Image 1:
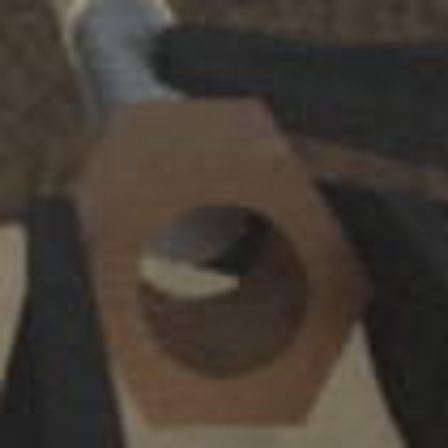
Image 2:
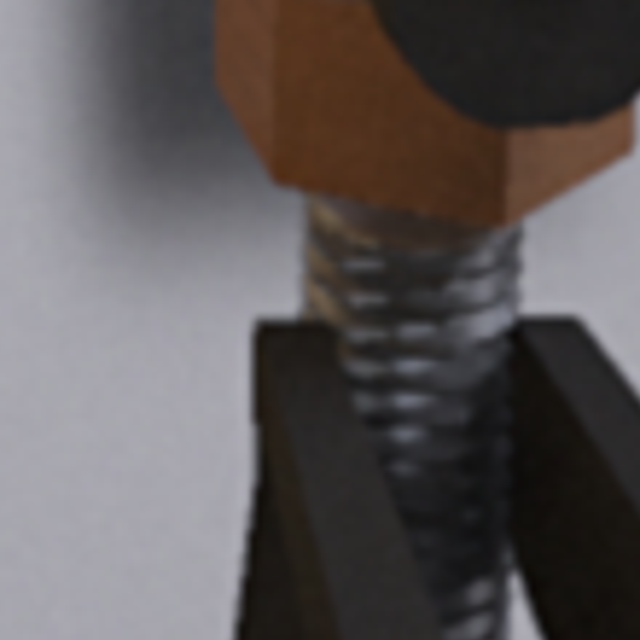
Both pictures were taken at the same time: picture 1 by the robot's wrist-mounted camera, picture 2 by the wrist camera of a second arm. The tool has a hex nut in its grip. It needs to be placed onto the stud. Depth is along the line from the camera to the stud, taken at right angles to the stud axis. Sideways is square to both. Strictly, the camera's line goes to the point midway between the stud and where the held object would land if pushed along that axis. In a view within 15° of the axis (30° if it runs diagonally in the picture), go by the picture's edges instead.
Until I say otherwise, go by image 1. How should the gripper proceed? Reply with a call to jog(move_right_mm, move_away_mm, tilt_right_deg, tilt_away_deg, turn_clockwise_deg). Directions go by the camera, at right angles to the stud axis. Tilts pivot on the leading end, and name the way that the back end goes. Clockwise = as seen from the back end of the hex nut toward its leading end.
jog(-0.1, 0.2, 0, 0, 0)
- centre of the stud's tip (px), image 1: (183, 196)
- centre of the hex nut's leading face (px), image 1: (193, 218)
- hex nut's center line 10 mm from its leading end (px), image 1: (214, 270)
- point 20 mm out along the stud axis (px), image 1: (225, 300)
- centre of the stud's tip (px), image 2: (410, 185)
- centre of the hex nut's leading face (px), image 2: (414, 119)
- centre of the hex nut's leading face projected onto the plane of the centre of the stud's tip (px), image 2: (413, 185)
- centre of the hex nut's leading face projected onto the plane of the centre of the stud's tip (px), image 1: (183, 195)
